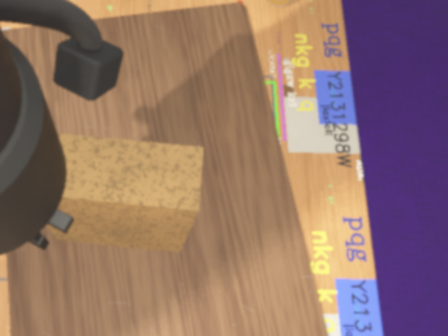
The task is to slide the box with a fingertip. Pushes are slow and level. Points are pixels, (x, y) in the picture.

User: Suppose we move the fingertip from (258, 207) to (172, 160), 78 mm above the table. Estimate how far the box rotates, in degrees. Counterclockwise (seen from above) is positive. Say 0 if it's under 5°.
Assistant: 16
